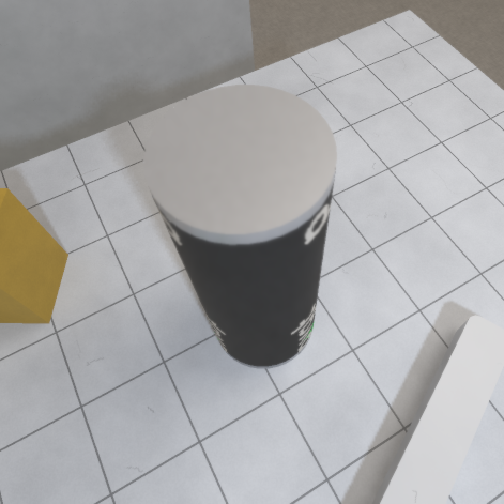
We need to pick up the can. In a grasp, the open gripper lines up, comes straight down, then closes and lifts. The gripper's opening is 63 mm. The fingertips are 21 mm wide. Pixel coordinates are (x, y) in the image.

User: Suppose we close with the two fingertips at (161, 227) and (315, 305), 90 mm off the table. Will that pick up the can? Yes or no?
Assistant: Yes
